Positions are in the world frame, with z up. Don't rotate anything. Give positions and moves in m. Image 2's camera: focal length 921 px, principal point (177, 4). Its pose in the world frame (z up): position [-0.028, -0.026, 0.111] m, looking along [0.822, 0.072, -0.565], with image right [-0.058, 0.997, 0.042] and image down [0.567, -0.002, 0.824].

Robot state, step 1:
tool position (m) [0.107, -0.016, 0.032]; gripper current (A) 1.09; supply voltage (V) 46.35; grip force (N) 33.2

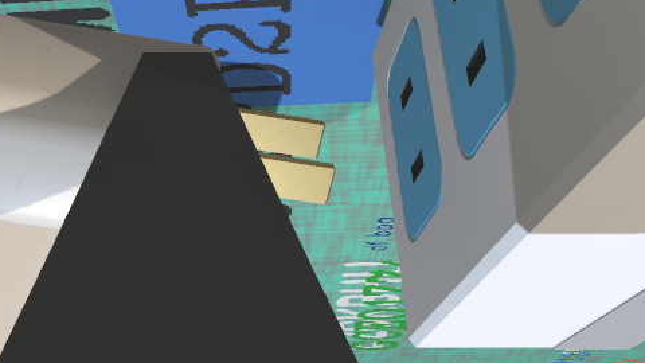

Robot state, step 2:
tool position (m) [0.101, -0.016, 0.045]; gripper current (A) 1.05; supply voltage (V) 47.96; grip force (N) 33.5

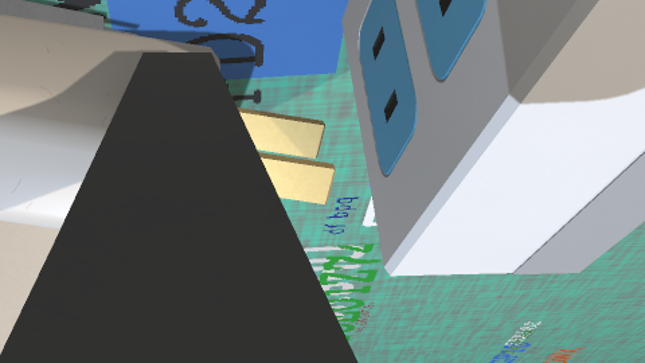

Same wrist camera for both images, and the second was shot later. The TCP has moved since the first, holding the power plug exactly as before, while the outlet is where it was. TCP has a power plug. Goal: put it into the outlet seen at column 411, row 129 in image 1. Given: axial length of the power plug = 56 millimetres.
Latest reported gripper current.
1.05 A

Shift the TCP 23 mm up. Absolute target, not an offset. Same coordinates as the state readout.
[0.101, -0.016, 0.068]
